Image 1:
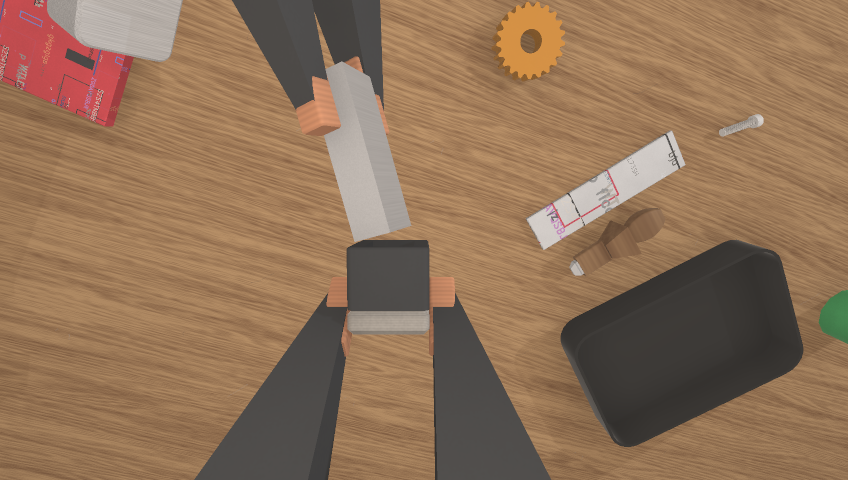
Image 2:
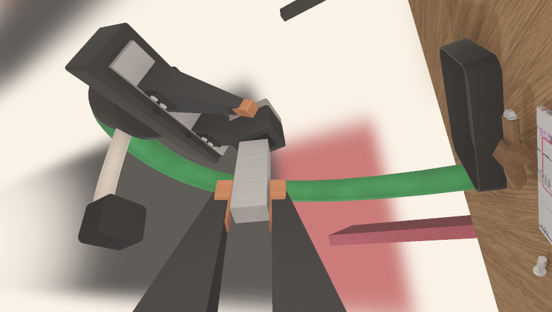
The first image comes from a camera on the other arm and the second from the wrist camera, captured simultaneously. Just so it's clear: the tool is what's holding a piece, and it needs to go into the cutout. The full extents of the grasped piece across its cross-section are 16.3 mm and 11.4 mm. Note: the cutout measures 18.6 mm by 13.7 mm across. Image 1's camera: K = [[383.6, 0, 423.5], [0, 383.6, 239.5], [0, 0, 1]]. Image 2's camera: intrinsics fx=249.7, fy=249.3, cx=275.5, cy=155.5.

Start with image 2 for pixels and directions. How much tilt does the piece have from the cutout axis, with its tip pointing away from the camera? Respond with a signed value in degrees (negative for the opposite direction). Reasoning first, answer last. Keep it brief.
Tip at [255, 148]
30 mm back along its center line: [252, 186]
If it were straight, that would be at [259, 194]
The difference has a component of 6.7 px closer to the camera
At about 0.91 px/mm, that's 6.7 / 0.91 = 7.4 mm
Its back end leans asin(7.4 / 30) = 14° that way, so its tip points farther from the camera
Final answer: +14
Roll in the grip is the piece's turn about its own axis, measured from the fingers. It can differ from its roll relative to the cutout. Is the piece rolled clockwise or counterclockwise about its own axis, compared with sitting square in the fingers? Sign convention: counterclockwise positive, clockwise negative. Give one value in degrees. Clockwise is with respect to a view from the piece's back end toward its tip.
+7
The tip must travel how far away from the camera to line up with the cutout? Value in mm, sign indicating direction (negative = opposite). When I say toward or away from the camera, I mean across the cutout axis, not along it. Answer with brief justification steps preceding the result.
Image 2: tip at [255, 148], cutout at [258, 144]
Image 1: tip at [384, 233], cutout at [391, 243]
Let g be the gap along the axis, d the offset away from image 2's camera, and s the offset to the right in image 2
s ≈ -2.2 mm
In image 2 it looks 1.7 mm out along the axis: 0.79 g + 0.61 d + 0.01 s = 1.7
In image 1 it looks -2.1 mm across the axis (right is positive): 0.86 d + 0.51 s = -2.1
Solving: g = 3.1 mm, d = -1.1 mm
Final answer: +1.1
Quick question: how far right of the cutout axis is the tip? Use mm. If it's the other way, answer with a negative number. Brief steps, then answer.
Tip at [255, 148], cutout at [258, 144]
Gap along the axis ≈ 3.1 mm
Pushed straight in, it lands at [254, 143]
Its miss has a component of 3.6 px left
Scale that way ≈ 1.69 px/mm
Offset = 3.6 / 1.69 = 2.1 mm
Final answer: -2.1
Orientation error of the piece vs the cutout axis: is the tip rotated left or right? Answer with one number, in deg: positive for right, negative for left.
+6
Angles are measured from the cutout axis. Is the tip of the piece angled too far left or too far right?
Too far right
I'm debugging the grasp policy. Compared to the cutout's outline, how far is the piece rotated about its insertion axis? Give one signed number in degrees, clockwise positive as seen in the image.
19°
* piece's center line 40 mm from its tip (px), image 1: [346, 100]
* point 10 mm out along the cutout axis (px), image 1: [391, 210]
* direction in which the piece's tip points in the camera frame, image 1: [0.27, 0.96, 0.06]
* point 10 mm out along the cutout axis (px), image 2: [260, 158]
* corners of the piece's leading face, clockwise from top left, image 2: [239, 141], [267, 138], [270, 153], [243, 156]
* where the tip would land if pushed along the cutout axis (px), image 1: [384, 243]
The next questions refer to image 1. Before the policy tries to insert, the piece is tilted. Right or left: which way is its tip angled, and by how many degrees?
Right, 15 degrees
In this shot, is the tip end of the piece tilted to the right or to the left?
It's tilted to the right.
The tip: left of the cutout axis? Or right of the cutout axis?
left
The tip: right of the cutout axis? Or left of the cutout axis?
left
